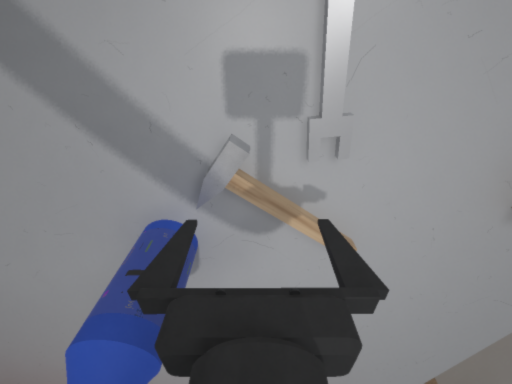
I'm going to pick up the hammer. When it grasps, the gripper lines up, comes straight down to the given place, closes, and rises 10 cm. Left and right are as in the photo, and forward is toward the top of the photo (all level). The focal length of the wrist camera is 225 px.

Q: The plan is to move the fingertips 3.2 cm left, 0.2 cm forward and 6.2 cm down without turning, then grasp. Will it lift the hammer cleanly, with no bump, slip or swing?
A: Yes

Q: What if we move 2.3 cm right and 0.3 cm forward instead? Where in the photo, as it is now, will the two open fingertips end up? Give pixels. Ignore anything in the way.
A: [228, 218] and [350, 217]

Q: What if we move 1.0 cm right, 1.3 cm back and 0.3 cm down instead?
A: [213, 232] and [326, 232]
